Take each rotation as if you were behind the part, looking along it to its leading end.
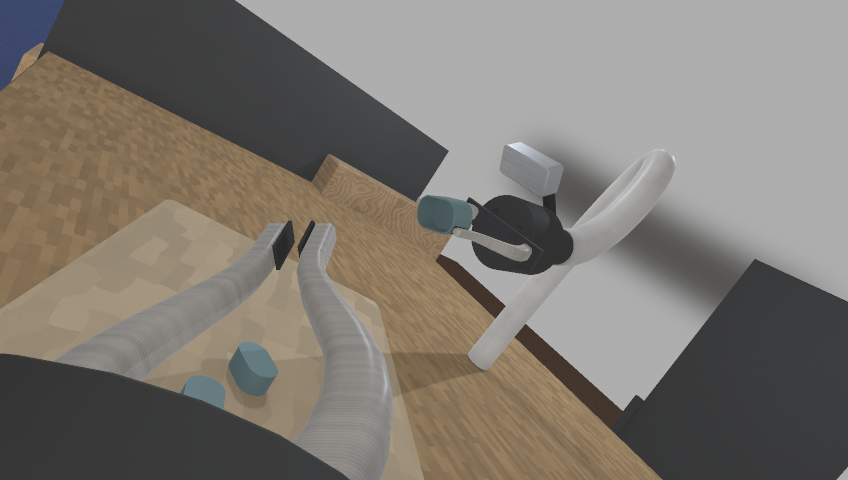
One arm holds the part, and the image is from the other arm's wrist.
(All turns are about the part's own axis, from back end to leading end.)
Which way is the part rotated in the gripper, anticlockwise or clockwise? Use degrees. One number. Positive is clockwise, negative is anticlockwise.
18.4
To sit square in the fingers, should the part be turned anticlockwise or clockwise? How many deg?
anticlockwise, 18.4°
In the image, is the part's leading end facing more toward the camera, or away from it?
toward
